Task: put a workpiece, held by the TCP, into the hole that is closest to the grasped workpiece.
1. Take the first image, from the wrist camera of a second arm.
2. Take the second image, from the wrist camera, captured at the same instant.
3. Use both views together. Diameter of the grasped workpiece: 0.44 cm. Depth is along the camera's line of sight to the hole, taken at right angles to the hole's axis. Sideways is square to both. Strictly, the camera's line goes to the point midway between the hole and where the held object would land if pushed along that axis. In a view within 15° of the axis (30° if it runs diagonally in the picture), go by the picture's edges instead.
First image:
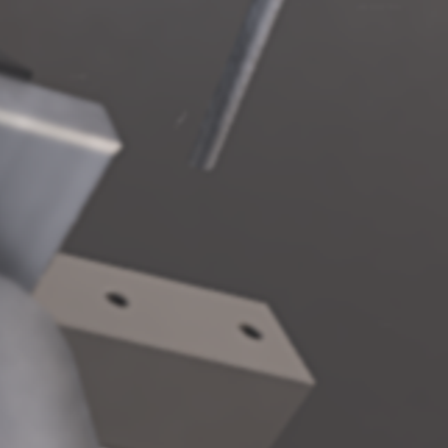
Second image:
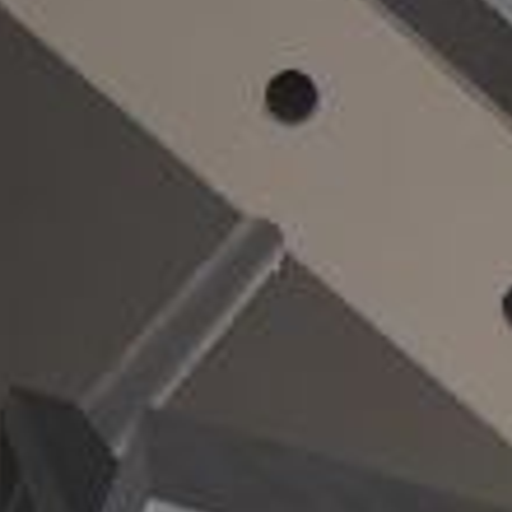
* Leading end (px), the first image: (199, 163)
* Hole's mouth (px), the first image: (116, 298)
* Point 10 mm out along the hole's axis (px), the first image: (137, 259)
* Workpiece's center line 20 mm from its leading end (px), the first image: (237, 70)
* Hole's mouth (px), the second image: (289, 97)
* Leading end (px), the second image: (258, 243)
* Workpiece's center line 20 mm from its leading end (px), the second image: (186, 327)
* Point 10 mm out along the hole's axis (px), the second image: (279, 131)
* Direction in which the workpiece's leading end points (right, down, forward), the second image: [0.34, -0.41, 0.85]
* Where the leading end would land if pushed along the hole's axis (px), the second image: (297, 110)
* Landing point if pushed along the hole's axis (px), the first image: (123, 301)
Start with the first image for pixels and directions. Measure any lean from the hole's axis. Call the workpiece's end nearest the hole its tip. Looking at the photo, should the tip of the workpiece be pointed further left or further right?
It should be pointed further left.
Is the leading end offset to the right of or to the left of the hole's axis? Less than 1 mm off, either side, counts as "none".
Right
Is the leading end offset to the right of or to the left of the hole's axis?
Right
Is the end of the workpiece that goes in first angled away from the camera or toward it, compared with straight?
away
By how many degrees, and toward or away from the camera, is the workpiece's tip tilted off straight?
8 degrees, away from the camera.
